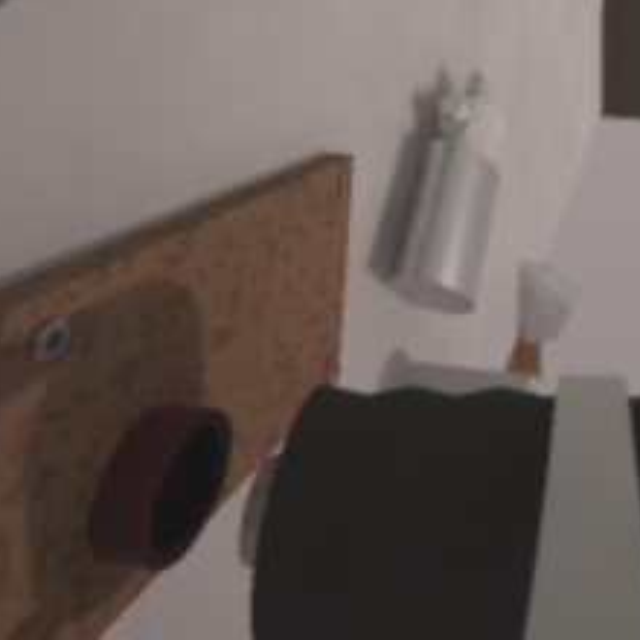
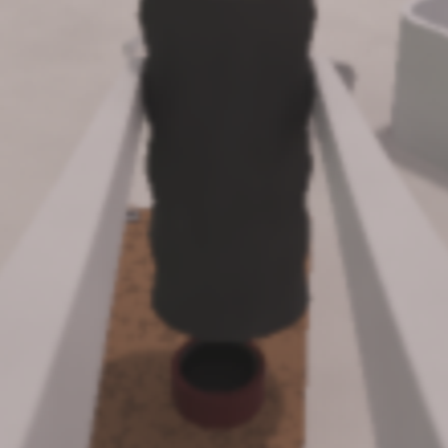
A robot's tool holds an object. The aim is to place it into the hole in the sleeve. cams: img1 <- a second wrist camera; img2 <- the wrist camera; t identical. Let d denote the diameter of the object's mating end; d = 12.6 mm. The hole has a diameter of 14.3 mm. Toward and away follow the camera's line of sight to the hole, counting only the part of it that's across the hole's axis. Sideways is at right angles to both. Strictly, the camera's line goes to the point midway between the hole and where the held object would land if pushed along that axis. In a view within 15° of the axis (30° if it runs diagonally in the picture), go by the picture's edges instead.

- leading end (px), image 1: [259, 508]
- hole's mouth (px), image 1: [191, 485]
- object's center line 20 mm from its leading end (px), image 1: [400, 510]
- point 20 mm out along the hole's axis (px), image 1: [322, 504]
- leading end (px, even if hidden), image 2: [230, 321]
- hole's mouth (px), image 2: [218, 364]
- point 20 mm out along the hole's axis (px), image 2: [218, 283]
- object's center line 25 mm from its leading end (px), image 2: [229, 203]
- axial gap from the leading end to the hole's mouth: 1.02 cm
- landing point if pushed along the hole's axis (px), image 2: [230, 361]
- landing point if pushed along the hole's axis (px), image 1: [193, 499]
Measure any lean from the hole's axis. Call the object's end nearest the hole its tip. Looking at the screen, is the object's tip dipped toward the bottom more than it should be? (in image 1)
Yes
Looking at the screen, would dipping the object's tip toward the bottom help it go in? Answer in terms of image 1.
No
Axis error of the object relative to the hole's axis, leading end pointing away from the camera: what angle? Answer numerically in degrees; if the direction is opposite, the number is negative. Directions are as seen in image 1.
-6
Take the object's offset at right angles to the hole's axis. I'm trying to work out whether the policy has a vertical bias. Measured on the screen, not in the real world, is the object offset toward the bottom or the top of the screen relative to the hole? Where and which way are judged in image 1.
Bottom
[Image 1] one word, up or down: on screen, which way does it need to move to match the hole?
up
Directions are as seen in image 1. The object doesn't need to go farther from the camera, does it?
No, it doesn't.
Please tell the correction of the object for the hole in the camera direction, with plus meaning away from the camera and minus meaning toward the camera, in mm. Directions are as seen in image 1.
-2.0 mm
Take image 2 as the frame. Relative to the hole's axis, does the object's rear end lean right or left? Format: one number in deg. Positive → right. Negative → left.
-1
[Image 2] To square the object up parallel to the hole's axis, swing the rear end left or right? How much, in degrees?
1 degree right
